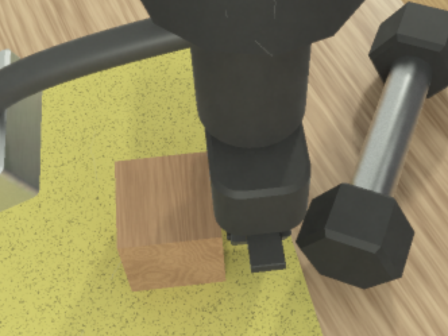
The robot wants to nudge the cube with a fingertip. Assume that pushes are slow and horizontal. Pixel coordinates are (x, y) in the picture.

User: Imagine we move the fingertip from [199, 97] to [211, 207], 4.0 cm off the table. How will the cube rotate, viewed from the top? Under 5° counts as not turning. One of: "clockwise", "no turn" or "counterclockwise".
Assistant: clockwise
